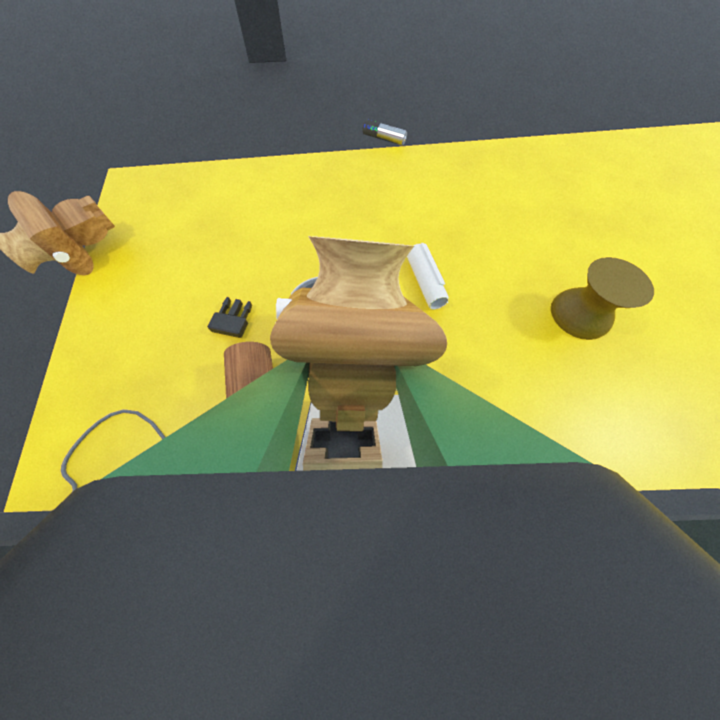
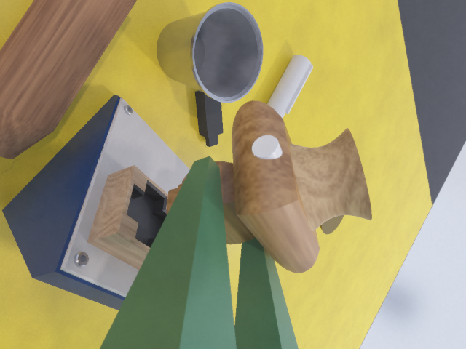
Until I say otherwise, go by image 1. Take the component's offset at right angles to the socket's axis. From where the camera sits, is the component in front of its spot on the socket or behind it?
in front
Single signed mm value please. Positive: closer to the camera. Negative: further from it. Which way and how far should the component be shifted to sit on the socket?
-3
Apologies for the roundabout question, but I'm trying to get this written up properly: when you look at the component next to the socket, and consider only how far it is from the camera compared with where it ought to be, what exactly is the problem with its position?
It's too close to the camera
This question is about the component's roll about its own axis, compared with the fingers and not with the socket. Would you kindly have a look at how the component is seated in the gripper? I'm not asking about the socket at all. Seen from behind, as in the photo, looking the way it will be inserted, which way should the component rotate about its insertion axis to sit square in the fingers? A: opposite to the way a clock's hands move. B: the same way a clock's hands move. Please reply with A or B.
B
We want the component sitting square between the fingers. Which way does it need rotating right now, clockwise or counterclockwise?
It needs rotating clockwise, by 5°.
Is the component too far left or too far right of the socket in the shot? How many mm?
Right, 2 mm
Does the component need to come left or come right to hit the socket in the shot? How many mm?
Left, 2 mm
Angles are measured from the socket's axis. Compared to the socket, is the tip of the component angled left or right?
Left.
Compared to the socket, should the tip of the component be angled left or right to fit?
Right.
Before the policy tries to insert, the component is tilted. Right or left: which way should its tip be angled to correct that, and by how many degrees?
Right, 5 degrees
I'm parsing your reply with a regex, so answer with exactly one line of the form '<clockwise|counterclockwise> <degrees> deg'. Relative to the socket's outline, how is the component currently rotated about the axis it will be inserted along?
counterclockwise 5 deg
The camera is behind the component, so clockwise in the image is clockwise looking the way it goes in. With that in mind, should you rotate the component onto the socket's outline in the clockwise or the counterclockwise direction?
Rotate it in the clockwise direction.
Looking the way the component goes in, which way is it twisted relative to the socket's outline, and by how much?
Counterclockwise, 5°
